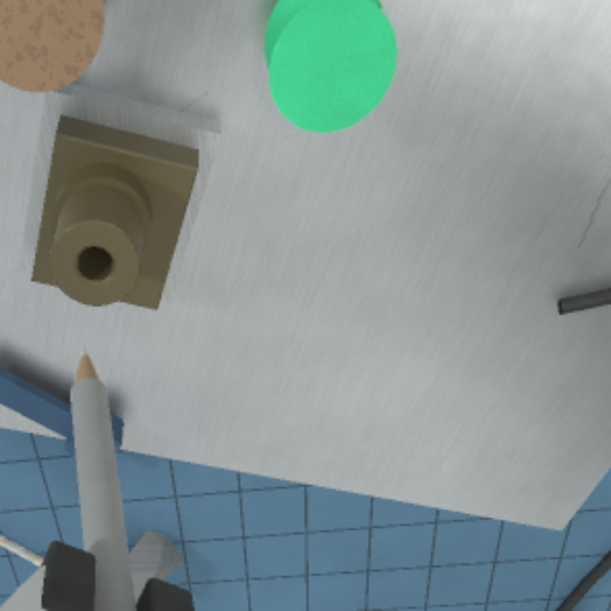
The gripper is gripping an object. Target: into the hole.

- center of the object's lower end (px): [83, 348]
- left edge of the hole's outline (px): [77, 262]
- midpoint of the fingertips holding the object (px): [115, 583]
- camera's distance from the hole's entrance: 24.7 cm
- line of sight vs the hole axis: 28°
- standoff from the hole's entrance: 30.6 mm
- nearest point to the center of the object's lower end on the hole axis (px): [85, 328]
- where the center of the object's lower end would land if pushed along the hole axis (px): [93, 284]
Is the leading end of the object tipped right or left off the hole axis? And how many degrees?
left, 9°
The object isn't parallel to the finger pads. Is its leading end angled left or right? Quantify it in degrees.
left, 14°
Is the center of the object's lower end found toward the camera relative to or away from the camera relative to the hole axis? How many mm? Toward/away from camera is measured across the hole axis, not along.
away, 5.4 mm
